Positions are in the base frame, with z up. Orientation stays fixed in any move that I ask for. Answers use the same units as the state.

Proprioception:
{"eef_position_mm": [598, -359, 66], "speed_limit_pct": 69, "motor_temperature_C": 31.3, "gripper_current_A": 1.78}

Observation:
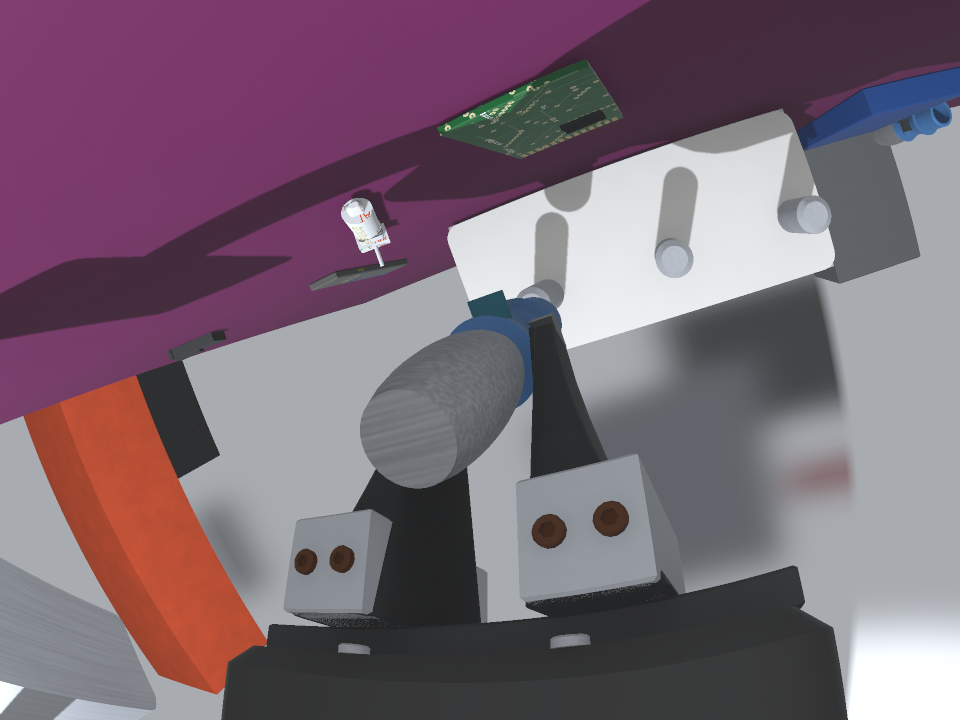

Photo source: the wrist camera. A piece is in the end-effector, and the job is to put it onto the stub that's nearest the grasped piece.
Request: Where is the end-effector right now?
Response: [598, -359, 66]
